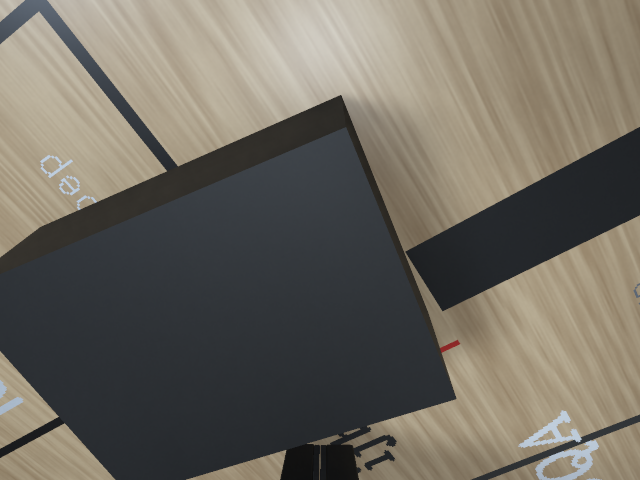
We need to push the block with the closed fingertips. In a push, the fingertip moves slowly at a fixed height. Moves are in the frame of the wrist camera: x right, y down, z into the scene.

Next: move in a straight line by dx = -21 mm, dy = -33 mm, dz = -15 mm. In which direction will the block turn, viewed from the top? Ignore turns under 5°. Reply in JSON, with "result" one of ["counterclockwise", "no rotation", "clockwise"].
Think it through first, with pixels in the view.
The push goes from [319, 466] to [228, 356].
In the view, it goes mostly up.
The center of mass is at [230, 305]. Projected to the push's height, it's at [234, 292].
The push's line passes left of the center of mass.
Pushing up, left of the center of mass, turns it clockwise.
Answer: {"result": "clockwise"}
